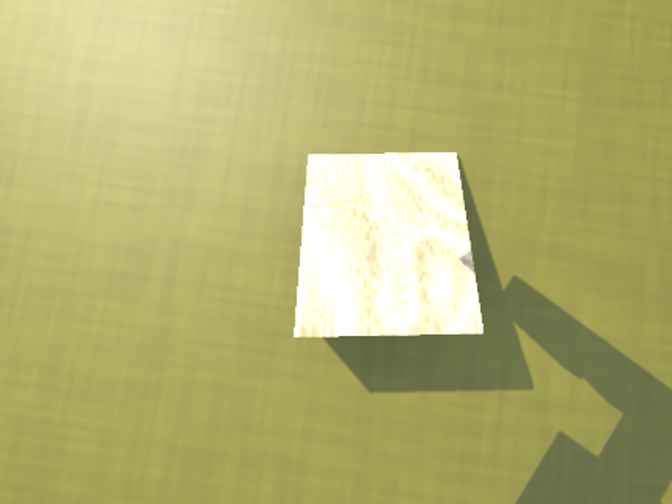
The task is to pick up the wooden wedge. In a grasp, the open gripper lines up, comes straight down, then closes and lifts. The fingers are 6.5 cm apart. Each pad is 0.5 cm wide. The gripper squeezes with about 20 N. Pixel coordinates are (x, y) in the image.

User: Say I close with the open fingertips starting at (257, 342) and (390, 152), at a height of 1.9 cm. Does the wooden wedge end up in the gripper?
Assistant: No
